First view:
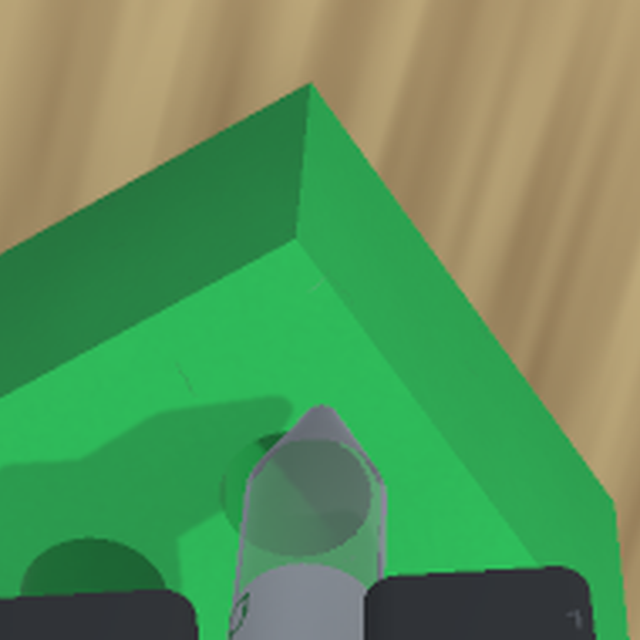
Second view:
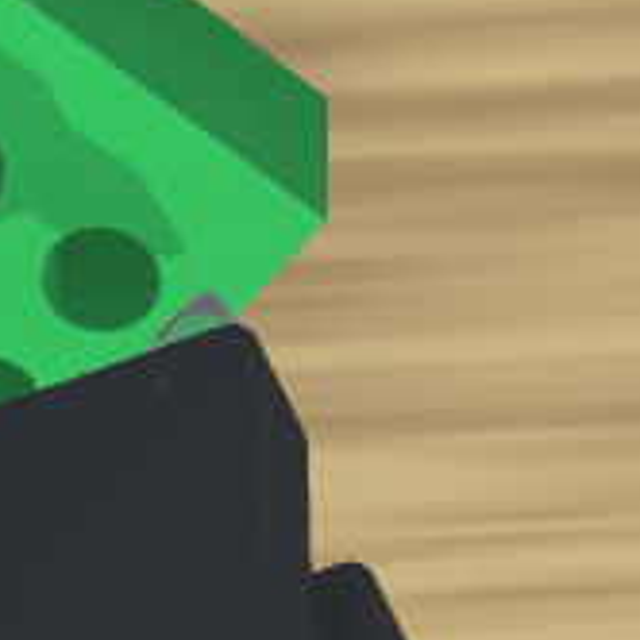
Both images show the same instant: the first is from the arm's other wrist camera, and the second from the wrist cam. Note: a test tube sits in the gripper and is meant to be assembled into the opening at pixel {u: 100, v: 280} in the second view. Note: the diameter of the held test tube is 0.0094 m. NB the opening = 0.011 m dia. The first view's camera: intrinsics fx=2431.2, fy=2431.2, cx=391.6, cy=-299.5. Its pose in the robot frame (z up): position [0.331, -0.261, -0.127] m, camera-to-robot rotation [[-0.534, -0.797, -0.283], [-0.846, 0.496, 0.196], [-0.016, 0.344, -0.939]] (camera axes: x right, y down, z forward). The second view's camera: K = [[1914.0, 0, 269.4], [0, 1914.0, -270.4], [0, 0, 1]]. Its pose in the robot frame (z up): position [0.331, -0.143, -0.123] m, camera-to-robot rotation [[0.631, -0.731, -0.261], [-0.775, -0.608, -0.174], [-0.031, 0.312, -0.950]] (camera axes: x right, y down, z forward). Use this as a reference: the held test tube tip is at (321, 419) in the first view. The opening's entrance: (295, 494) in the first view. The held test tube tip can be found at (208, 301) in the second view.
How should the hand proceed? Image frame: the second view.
Shift the test tube 0.99 cm left and 0.26 cm to the far side. Then slide it straight in.
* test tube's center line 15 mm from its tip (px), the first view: (311, 564)
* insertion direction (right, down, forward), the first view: [0.02, -0.34, 0.94]
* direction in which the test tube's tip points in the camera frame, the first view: [0.02, -0.34, 0.94]
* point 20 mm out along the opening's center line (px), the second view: (72, 424)
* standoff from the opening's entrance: 0.45 cm
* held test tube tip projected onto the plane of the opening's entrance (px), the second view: (211, 272)
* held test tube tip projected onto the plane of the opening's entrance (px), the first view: (324, 379)
